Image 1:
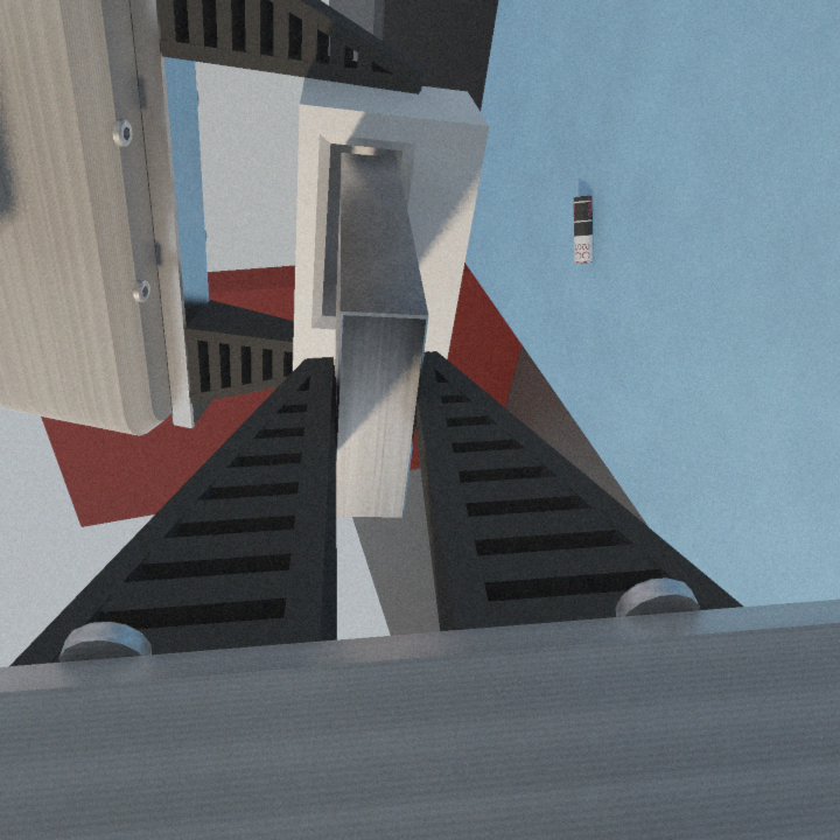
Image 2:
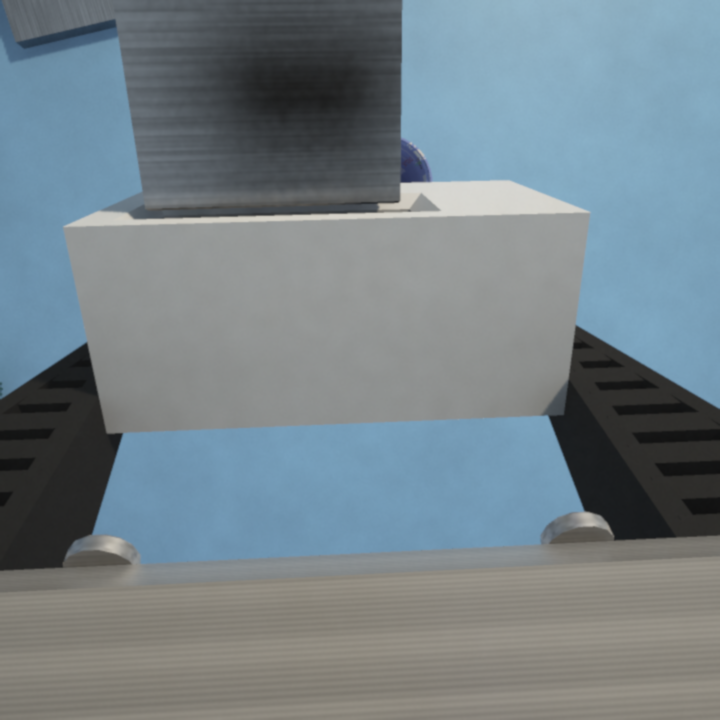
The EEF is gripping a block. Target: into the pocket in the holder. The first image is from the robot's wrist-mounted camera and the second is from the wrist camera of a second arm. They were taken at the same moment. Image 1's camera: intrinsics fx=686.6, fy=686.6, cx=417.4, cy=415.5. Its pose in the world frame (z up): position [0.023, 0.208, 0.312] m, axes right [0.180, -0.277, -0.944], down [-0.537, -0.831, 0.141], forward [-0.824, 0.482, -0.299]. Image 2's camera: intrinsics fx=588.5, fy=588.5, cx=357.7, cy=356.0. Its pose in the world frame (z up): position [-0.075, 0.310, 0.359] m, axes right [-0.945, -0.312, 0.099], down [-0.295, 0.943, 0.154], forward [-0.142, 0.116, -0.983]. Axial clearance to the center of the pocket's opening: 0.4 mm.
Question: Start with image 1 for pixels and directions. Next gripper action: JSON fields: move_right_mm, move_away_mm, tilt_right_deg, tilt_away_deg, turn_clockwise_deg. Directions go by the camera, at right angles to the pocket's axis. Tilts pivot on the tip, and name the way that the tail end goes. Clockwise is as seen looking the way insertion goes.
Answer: {"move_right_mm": -0.9, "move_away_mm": 0.9, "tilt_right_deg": 0, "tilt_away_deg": 0, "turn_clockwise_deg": 2}
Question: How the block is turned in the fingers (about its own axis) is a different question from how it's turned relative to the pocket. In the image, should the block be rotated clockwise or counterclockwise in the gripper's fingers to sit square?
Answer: counterclockwise
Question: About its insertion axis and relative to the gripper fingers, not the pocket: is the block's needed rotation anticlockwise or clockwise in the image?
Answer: anticlockwise
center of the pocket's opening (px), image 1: (359, 243)
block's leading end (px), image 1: (364, 239)
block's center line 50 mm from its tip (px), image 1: (373, 387)
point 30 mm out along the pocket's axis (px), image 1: (363, 319)
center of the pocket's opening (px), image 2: (284, 204)
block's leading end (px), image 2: (276, 201)
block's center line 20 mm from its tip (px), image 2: (264, 31)
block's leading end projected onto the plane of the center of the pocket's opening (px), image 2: (276, 204)
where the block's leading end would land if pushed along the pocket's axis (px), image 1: (364, 238)
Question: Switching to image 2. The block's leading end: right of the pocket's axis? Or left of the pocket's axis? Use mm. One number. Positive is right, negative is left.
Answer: -1.0
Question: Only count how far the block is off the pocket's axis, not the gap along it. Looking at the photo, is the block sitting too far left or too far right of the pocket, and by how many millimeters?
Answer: Too far left, 1.0 mm
